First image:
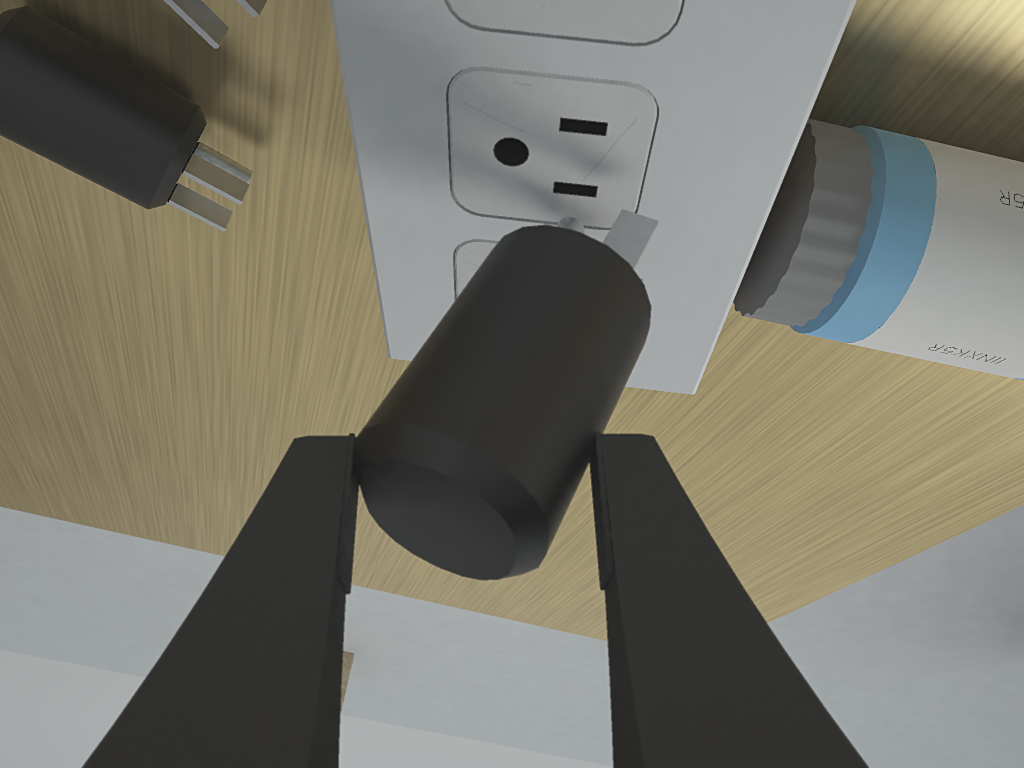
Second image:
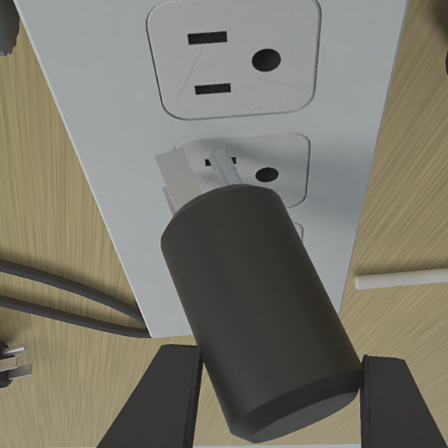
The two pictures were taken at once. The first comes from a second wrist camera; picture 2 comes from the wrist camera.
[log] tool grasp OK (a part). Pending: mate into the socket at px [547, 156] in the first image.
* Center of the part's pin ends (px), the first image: [604, 237]
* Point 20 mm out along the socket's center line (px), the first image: [534, 246]
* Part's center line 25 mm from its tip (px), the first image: [548, 332]
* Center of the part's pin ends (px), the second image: [193, 162]
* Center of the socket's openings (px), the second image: [243, 176]
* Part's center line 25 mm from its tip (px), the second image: [233, 255]
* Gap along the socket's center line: 4 mm
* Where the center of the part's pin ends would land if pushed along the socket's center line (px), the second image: [192, 147]
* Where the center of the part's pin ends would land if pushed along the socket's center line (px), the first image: [606, 218]
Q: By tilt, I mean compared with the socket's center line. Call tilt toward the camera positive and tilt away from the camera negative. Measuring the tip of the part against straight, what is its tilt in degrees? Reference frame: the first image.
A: -7°
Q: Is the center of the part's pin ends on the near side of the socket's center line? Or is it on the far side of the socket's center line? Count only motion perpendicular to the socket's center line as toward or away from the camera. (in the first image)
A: Far side
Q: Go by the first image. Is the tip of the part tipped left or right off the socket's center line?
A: Right
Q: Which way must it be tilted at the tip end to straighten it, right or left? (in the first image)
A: left
